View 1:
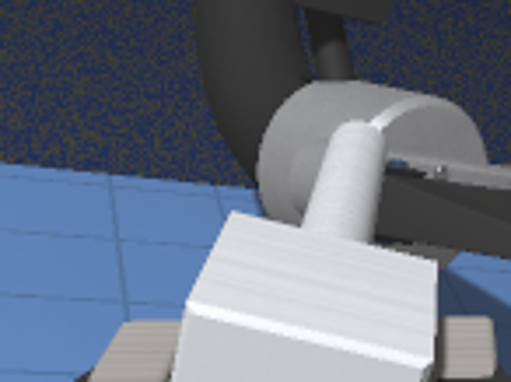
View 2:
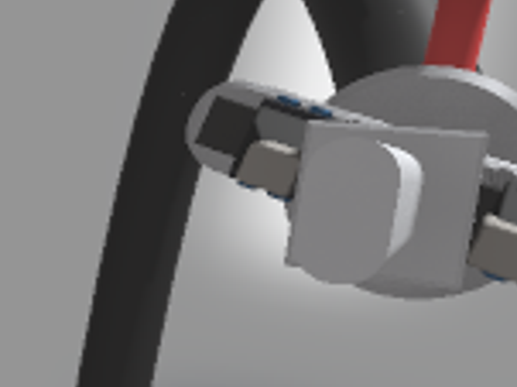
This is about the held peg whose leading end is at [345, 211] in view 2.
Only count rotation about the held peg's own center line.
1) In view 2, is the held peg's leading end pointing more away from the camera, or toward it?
toward

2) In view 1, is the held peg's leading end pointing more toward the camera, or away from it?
away

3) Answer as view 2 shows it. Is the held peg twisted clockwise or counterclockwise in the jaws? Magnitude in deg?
16 degrees counterclockwise
